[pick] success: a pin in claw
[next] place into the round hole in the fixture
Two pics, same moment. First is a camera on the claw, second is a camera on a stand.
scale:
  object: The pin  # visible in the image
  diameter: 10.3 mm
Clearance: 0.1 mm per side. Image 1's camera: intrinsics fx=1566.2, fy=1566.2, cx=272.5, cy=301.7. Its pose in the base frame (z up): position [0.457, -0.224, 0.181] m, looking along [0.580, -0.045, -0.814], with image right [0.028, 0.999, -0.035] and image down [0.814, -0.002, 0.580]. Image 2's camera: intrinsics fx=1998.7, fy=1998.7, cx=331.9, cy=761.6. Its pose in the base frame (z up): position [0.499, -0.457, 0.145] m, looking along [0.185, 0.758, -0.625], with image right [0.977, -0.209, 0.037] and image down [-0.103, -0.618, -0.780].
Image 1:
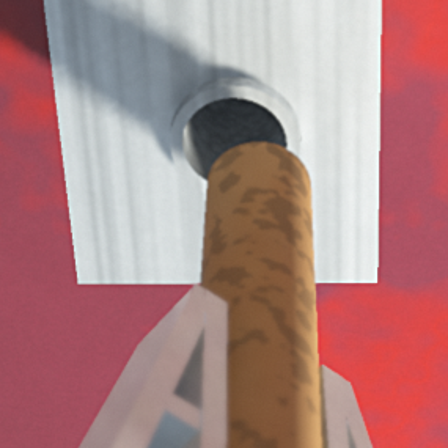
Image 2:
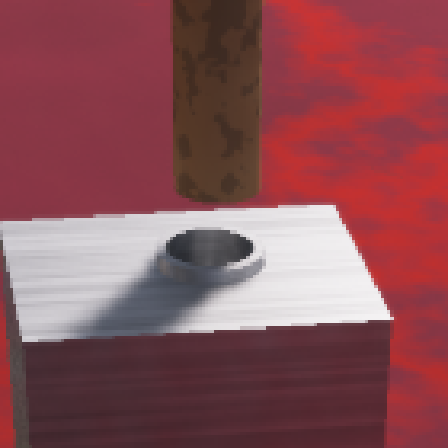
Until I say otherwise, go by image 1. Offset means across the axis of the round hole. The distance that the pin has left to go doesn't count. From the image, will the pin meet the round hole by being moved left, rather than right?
Yes
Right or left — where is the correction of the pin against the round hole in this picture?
Left
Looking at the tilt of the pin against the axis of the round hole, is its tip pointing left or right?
left
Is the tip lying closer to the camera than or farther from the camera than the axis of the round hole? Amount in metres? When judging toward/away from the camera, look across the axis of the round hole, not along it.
farther, 0.0010 m
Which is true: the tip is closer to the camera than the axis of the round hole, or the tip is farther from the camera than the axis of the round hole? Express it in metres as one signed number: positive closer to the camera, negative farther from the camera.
-0.0010
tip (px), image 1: [258, 187]
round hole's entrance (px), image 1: [234, 144]
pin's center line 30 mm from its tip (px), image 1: [256, 379]
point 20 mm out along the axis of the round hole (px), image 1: [222, 254]
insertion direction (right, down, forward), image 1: [0.04, -0.58, 0.81]
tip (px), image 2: [217, 187]
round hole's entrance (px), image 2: [209, 247]
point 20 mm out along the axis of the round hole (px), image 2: [209, 81]
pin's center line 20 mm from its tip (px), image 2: [217, 15]
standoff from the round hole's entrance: 0.0063 m
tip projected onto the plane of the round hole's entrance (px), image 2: [217, 237]
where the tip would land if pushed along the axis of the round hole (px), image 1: [261, 155]
